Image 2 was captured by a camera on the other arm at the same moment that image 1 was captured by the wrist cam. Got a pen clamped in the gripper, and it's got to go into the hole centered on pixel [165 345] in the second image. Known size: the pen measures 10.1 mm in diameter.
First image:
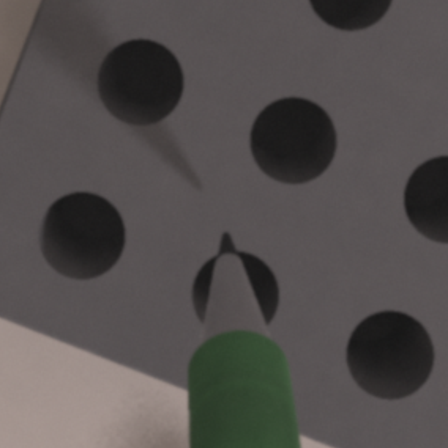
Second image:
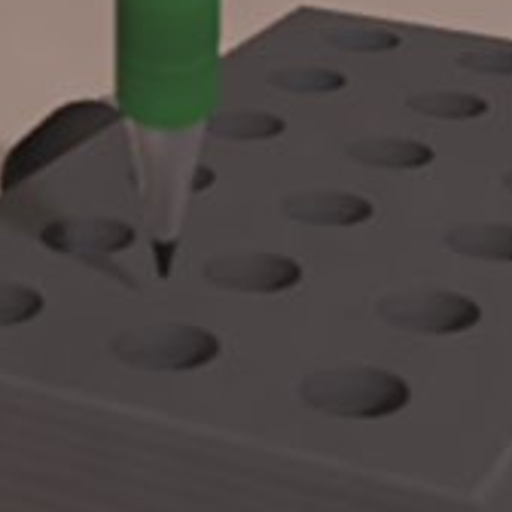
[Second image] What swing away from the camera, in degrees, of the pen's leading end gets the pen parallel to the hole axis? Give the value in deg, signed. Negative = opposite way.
-20
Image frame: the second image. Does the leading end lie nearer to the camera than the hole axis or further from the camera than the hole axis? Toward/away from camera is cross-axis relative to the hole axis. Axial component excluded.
Further
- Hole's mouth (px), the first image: [235, 295]
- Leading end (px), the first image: [225, 235]
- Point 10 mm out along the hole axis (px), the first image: [237, 322]
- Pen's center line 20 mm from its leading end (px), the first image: [236, 347]
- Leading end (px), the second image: [163, 274]
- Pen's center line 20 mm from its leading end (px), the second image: [166, 124]
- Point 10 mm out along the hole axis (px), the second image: [167, 252]
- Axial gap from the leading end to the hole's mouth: 4 mm
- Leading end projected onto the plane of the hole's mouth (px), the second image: [162, 309]
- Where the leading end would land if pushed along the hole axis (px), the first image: [225, 227]
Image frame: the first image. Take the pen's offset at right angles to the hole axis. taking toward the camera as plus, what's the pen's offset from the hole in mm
+8 mm
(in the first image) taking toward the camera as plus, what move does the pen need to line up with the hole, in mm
-8 mm
